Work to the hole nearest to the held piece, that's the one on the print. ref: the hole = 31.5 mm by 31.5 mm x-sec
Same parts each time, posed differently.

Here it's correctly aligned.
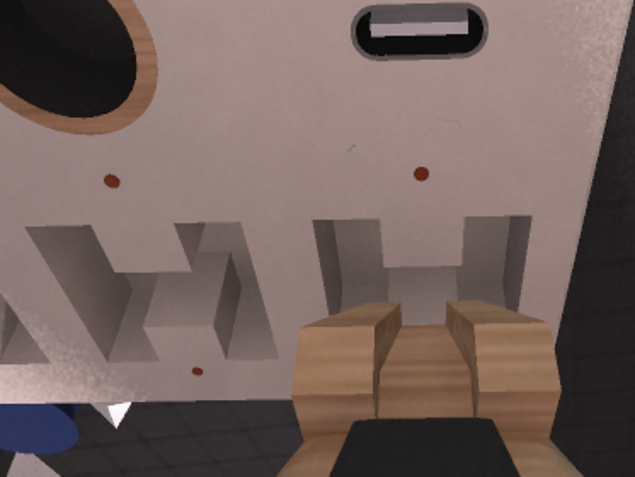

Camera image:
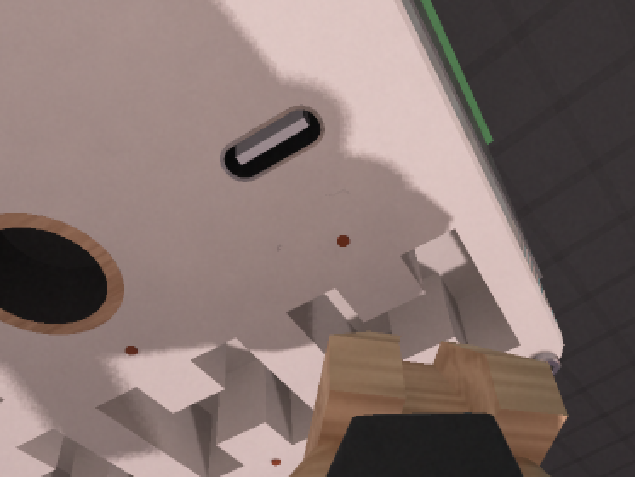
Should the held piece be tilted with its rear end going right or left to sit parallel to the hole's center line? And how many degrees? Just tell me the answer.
right, 2 deg
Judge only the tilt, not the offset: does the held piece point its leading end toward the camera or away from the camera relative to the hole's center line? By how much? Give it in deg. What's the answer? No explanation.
away, 6 deg
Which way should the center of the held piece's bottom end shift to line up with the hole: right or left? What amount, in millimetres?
right, 1.8 mm
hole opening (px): (410, 329)

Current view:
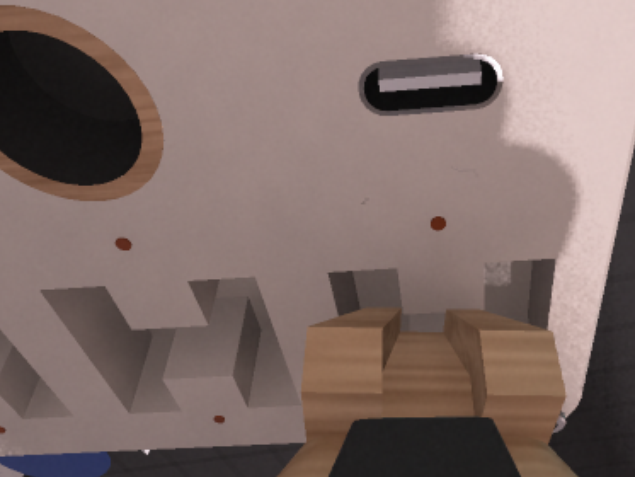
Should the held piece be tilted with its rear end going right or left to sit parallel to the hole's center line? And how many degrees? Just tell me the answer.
left, 1 deg
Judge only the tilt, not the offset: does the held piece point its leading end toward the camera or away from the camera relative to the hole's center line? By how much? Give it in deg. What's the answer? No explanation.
away, 2 deg
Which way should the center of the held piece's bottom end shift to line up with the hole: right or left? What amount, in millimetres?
right, 3.9 mm
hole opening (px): (445, 339)
